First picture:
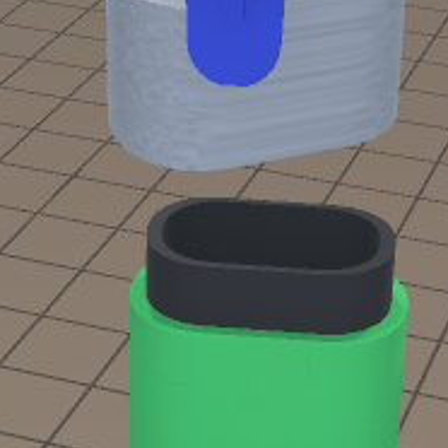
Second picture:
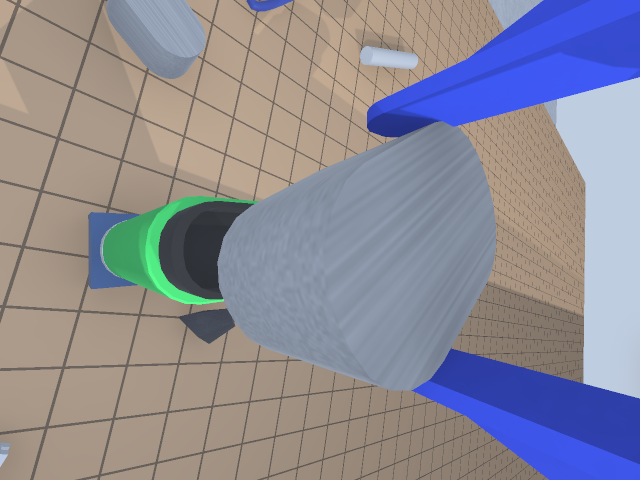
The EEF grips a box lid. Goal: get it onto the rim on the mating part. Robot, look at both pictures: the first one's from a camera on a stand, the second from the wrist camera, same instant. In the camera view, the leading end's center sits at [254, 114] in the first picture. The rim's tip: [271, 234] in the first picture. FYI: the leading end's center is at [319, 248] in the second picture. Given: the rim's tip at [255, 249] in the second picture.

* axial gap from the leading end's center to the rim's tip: 21.6 mm
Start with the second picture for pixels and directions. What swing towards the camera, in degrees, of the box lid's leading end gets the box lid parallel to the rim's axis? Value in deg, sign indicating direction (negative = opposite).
0.4
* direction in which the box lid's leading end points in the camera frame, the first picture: [-0.04, 0.89, 0.46]
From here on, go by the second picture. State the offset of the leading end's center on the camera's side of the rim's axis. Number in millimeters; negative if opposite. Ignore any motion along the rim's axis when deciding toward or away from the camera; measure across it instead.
-3.3
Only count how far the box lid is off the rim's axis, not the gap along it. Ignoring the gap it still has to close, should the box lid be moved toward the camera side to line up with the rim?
Yes
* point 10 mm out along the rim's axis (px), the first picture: [273, 180]
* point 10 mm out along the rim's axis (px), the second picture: [276, 249]
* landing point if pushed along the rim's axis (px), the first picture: [251, 233]
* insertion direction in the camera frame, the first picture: [-0.04, 0.92, 0.40]
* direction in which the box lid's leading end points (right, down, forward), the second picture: [-0.65, 0.10, 0.75]
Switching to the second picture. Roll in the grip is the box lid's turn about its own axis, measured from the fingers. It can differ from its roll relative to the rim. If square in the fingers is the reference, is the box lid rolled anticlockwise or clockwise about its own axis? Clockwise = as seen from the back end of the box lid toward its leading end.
anticlockwise
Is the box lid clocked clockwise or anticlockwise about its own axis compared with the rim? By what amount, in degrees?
28.0 degrees anticlockwise
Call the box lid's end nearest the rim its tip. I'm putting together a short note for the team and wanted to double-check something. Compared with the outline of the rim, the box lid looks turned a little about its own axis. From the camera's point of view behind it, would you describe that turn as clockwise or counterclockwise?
Counterclockwise
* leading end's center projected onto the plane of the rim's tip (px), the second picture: [266, 248]
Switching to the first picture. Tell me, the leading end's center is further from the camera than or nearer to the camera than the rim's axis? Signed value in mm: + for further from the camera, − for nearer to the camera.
0.3
